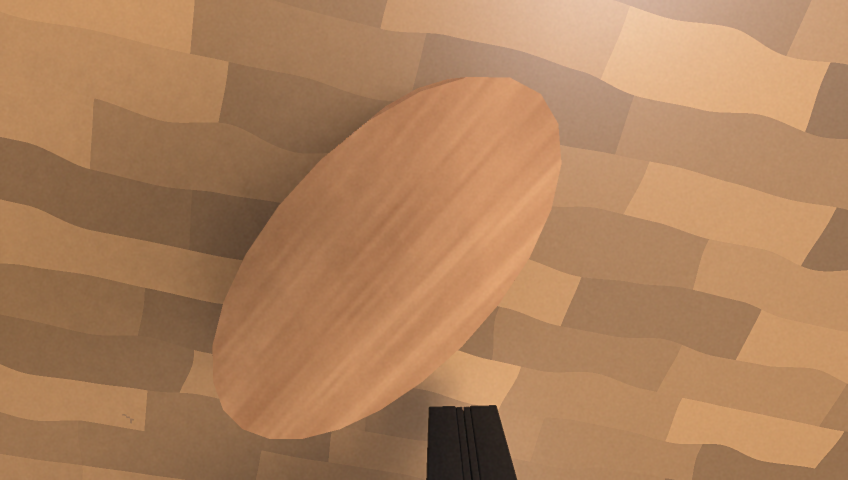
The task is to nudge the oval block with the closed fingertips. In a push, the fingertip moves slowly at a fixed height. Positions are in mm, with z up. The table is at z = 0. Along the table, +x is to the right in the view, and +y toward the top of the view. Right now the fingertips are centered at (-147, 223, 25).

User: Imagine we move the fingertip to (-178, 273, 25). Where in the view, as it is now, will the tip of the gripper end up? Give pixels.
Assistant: (311, 235)

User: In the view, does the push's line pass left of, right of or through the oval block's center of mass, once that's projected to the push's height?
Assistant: Left of it

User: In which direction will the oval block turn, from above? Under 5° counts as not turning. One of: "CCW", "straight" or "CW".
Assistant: CW

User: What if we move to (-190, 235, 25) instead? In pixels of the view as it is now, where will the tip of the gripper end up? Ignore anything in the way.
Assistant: (267, 399)

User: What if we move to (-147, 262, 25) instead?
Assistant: (465, 285)

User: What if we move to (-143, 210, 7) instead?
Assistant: (468, 431)

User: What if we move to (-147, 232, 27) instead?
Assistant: (463, 416)
